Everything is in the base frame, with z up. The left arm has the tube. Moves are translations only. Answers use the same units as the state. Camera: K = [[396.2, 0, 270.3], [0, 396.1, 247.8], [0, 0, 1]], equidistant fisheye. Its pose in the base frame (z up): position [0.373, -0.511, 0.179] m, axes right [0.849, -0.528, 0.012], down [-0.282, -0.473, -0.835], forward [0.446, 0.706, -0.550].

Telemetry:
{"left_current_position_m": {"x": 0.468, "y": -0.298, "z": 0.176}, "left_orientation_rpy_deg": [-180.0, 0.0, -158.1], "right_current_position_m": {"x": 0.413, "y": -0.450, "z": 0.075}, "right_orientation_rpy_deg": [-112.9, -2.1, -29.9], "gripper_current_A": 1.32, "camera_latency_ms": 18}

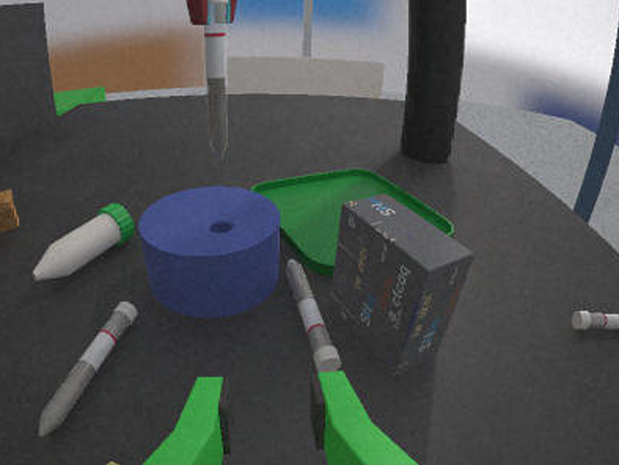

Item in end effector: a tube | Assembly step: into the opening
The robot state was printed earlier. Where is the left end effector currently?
{"x": 0.468, "y": -0.298, "z": 0.176}

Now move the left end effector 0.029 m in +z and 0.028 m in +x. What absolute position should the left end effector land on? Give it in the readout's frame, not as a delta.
{"x": 0.496, "y": -0.298, "z": 0.205}
